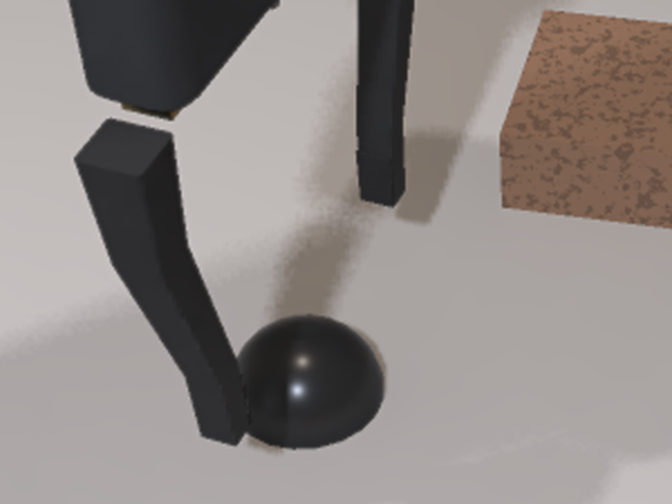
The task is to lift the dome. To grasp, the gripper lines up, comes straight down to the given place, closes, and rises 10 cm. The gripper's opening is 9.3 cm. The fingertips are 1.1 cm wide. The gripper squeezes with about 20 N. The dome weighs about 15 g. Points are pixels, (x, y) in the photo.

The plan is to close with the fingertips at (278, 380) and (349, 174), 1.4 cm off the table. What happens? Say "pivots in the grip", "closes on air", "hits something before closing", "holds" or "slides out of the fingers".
hits something before closing
